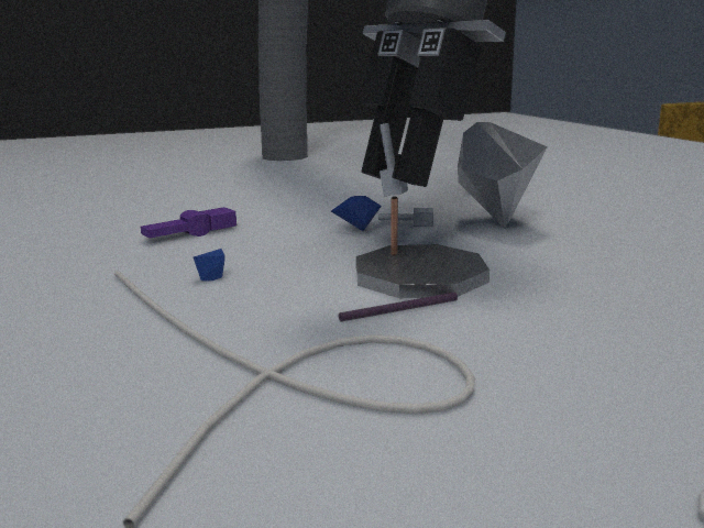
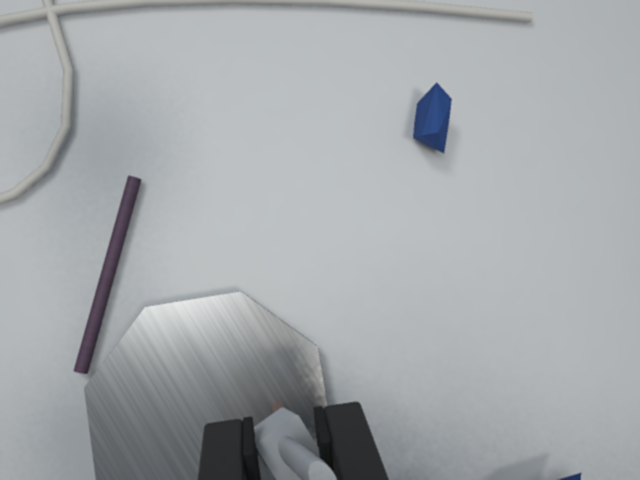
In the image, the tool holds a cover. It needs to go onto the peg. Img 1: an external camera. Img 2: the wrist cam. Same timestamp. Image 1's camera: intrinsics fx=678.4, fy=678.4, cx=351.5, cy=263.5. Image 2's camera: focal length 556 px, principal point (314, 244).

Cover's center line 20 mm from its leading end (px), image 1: (390, 162)
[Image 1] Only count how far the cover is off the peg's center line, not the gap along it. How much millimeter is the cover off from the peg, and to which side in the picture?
1.1 mm to the right
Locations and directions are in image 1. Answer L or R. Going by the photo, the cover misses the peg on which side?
R
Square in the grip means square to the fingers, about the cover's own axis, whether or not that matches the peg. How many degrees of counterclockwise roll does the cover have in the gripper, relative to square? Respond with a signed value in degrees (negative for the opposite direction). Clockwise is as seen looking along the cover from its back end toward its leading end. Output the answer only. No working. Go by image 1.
25.2
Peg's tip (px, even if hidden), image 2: (281, 437)
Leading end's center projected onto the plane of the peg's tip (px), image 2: (277, 439)
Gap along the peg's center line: 2.2 mm
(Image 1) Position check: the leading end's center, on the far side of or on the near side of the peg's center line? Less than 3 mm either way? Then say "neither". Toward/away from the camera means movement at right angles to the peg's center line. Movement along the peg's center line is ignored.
neither
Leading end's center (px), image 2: (277, 441)
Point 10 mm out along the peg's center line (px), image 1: (394, 181)
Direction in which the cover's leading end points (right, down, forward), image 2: [-0.27, 0.16, 0.95]
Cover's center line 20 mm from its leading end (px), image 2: (294, 455)
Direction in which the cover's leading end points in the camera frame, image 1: [0.18, 0.96, 0.19]
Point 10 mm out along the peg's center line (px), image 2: (282, 446)
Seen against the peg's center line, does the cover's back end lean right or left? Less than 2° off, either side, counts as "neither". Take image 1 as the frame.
Left
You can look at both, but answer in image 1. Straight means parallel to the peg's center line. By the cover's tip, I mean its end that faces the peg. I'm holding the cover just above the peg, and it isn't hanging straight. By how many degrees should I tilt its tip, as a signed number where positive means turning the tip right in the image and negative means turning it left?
-9.9°
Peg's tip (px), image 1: (394, 196)
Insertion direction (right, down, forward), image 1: [0.02, 0.95, 0.31]
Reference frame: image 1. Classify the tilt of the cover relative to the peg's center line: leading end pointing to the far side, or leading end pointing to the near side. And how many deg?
6.0° to the near side
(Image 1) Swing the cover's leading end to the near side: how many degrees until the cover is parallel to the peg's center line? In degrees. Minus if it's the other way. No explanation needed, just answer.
-6.0
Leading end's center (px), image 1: (396, 193)
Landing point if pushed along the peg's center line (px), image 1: (396, 196)
